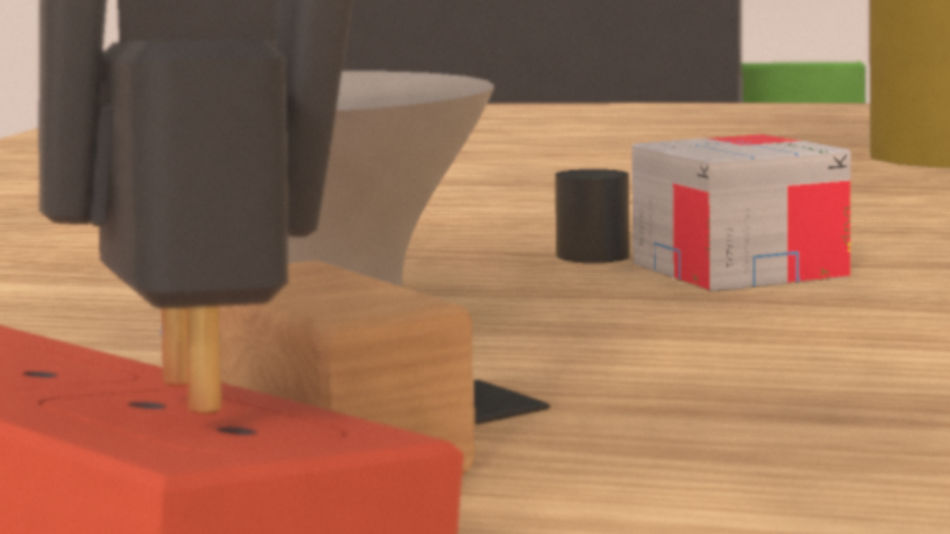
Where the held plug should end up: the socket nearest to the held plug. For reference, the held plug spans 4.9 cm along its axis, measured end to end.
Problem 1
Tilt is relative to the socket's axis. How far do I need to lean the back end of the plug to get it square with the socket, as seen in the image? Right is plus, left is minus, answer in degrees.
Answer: 5.3°
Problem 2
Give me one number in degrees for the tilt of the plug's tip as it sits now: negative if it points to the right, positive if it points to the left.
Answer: -5.3°
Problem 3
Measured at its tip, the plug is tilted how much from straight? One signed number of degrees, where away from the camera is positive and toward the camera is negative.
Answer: +1.8°
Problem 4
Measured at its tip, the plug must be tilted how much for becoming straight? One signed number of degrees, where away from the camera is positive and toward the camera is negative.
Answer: -1.8°
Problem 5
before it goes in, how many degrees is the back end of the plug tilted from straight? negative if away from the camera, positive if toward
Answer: +1.8°
